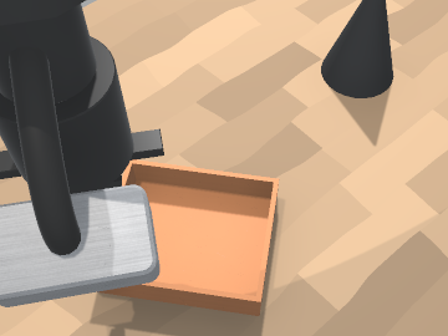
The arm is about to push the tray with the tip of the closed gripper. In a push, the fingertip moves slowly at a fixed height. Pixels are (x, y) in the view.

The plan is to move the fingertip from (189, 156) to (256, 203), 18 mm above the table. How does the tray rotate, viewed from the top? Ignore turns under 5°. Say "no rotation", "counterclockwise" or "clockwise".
clockwise
